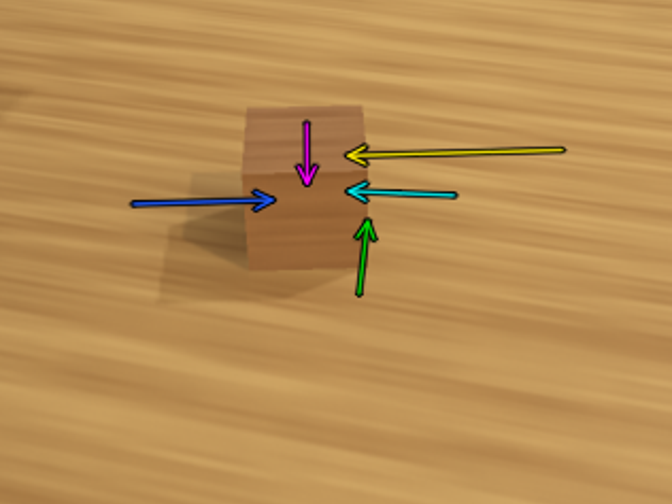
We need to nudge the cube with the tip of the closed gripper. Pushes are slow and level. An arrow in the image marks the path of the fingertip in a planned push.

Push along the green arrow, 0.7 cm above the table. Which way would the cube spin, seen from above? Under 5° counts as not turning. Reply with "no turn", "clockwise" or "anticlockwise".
anticlockwise
